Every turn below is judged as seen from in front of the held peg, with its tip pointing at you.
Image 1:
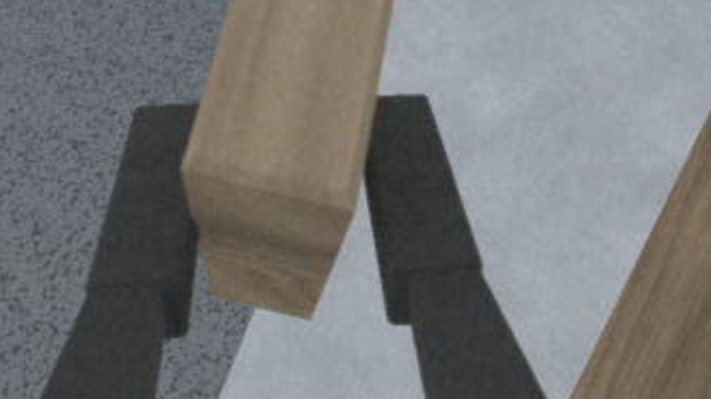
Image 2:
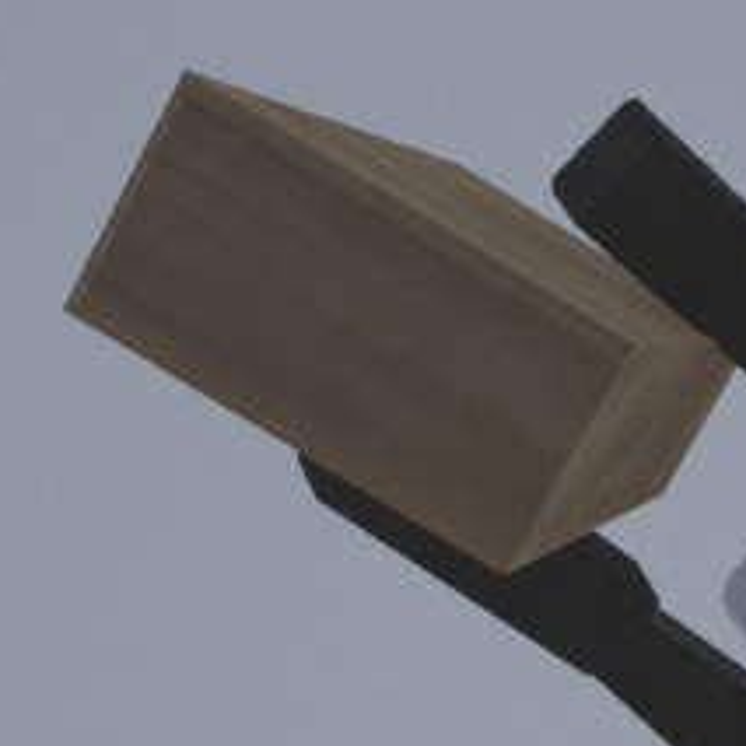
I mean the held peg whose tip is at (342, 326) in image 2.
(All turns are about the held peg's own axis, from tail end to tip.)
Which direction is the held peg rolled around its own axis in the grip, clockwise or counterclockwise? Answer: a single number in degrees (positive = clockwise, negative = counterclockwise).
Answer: -15
